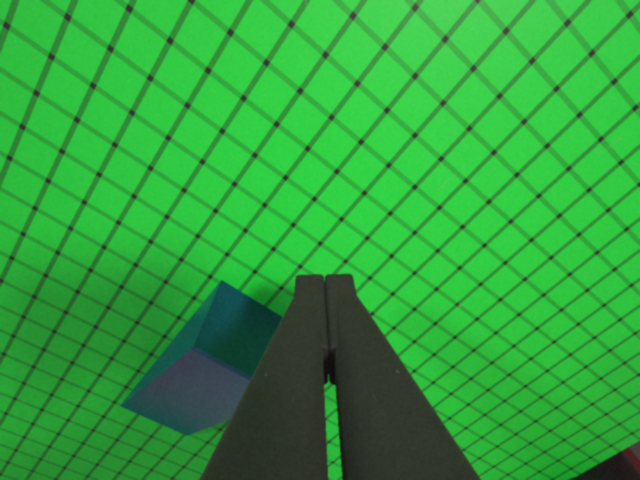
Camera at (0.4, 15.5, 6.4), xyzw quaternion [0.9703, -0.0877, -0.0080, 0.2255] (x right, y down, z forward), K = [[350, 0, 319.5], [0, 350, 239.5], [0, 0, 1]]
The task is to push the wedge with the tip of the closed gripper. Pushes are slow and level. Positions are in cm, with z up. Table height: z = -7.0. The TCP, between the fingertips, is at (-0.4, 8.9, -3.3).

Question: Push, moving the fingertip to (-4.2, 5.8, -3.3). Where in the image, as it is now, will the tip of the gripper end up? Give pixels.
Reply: (237, 374)

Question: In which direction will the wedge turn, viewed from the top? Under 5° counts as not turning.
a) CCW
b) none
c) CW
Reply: b

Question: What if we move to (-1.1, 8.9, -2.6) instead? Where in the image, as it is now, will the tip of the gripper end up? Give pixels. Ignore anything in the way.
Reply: (302, 306)

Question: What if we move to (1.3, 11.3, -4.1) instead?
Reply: (360, 207)
